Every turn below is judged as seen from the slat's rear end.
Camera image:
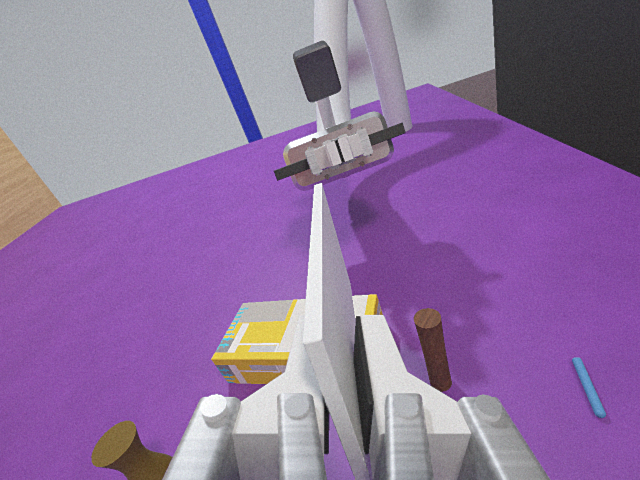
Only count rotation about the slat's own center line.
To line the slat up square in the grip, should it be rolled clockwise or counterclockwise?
clockwise

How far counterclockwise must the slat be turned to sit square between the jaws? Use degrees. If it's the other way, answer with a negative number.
-16
